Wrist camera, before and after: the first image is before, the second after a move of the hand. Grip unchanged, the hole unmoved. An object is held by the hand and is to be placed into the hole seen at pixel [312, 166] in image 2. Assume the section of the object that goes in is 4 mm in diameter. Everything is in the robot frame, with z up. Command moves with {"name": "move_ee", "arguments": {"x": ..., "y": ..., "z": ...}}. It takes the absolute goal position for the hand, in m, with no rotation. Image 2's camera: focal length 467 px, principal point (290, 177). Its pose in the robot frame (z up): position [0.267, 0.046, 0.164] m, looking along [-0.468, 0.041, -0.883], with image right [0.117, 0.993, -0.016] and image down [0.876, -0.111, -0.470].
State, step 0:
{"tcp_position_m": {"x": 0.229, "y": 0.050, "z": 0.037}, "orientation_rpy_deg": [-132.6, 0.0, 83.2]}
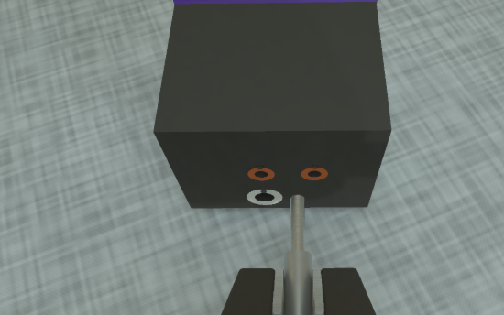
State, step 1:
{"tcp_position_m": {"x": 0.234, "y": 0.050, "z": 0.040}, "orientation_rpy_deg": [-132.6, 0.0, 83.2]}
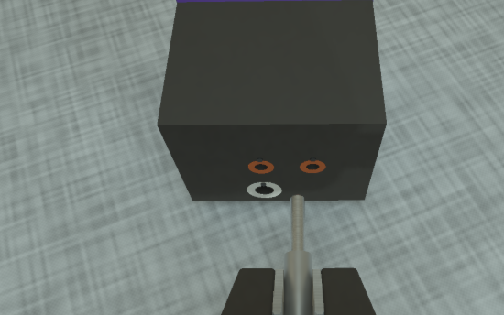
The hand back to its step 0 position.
{"name": "move_ee", "arguments": {"x": 0.229, "y": 0.050, "z": 0.037}}
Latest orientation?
[-132.6, 0.0, 83.2]
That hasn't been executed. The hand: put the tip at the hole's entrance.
{"name": "move_ee", "arguments": {"x": 0.219, "y": 0.057, "z": 0.029}}
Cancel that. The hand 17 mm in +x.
{"name": "move_ee", "arguments": {"x": 0.251, "y": 0.050, "z": 0.040}}
